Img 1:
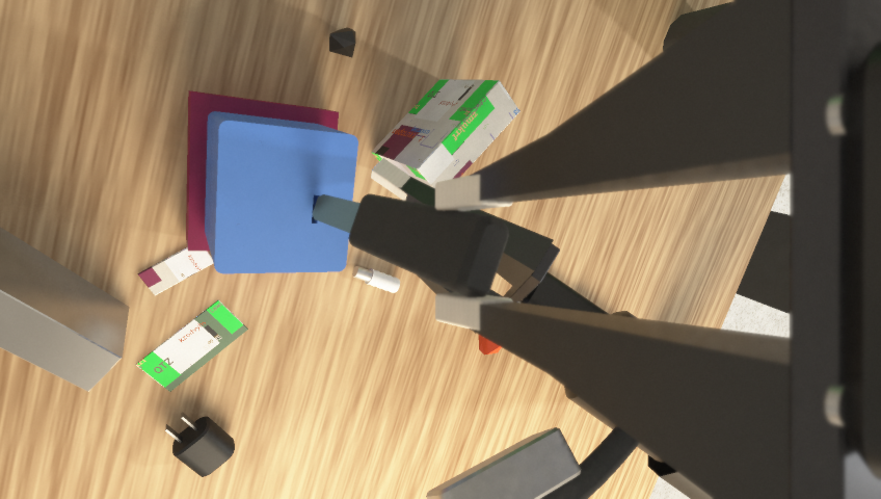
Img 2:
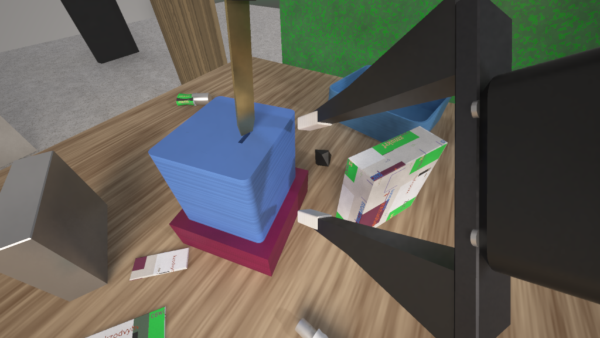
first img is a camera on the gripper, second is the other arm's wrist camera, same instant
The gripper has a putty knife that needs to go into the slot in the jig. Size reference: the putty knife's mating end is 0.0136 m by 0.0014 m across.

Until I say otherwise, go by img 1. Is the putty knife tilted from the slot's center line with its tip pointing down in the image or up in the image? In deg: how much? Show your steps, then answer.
Tip at (315, 205)
50 mm back along its center line: (349, 216)
If it were straight, that would be at (344, 230)
The difference has a component of 12.9 px up in the image
At about 2.19 px/mm, that's 12.9 / 2.19 = 5.9 mm
Its tail end leans asin(5.9 / 50) = 7° that way, so its tip points down in the image
=> Down, 7 deg
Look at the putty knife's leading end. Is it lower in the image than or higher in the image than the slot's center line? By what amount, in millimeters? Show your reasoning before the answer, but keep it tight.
Tip at (315, 205), slot at (315, 209)
Gap along the axis ≈ 0.7 mm
Pushed straight in, it lands at (315, 205)
Its miss has a component of 4.0 px up in the image
Scale that way ≈ 1.86 px/mm
Offset = 4.0 / 1.86 = 2.2 mm
=> Higher, 2.2 mm
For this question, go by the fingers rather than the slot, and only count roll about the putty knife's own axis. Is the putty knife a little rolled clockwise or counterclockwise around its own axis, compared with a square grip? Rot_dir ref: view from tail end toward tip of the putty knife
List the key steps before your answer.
Across its tip, its midline runs from (312, 214) to (318, 197)
Square in the fingers, that would run from (315, 215) to (316, 196)
So it's rolled about 17° clockwise
=> Clockwise
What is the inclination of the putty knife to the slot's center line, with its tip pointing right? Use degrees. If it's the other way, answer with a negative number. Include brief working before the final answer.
Tip at (315, 205)
50 mm back along its center line: (349, 216)
If it were straight, that would be at (344, 230)
The difference has a component of 6.2 px right
At about 2.22 px/mm, that's 6.2 / 2.22 = 2.8 mm
Its tail end leans asin(2.8 / 50) = 3° that way, so its tip points left
=> -3
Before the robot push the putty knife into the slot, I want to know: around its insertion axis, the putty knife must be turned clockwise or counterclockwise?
Counterclockwise
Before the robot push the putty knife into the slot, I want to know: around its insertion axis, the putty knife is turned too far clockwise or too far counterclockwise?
Too far clockwise
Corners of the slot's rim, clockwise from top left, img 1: (313, 195), (319, 195), (317, 223), (311, 223)
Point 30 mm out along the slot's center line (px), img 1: (331, 223)
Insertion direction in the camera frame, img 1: [-0.46, -0.29, 0.84]
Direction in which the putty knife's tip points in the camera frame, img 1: [-0.50, -0.16, 0.85]
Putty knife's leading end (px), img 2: (247, 133)
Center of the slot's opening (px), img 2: (245, 136)
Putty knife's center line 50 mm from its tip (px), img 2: (240, 47)
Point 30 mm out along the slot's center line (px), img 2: (237, 91)
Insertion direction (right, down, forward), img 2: [-0.01, 0.71, 0.71]
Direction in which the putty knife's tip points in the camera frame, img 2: [-0.08, 0.78, 0.63]
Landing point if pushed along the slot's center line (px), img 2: (247, 134)
